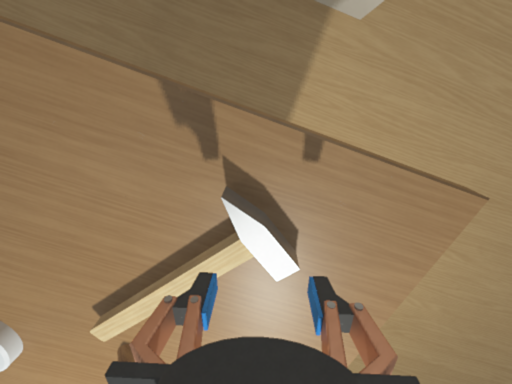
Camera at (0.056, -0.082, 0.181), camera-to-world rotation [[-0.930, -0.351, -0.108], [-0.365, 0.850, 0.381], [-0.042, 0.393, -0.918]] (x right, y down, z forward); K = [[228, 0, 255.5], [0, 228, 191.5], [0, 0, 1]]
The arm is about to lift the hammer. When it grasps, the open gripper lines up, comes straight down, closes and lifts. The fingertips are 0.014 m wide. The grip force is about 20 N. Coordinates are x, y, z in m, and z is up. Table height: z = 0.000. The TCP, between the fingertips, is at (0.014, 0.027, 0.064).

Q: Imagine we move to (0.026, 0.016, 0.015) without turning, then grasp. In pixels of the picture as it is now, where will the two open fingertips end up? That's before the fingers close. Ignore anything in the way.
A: (218, 223) and (290, 225)

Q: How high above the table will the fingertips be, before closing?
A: 0.015 m

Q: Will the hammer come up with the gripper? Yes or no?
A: Yes

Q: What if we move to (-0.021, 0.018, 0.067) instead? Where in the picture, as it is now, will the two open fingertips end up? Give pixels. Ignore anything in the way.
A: (270, 291) and (363, 294)

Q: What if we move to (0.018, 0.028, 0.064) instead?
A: (210, 280) and (300, 283)
